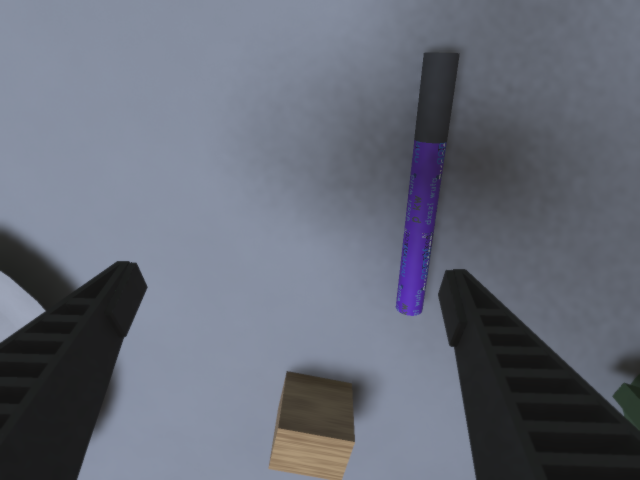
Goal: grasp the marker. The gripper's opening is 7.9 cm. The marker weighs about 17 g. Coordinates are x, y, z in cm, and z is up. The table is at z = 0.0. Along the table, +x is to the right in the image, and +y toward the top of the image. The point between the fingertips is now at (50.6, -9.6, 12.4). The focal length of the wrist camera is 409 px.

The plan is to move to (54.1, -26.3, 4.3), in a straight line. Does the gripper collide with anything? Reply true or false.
true

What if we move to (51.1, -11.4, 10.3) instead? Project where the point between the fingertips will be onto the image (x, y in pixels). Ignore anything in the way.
(315, 295)

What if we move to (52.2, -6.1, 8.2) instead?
(350, 119)

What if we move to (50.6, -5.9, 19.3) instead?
(187, 296)

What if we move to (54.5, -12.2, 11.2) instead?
(423, 332)

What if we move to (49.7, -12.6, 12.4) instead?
(265, 367)

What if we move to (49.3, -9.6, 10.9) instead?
(254, 252)
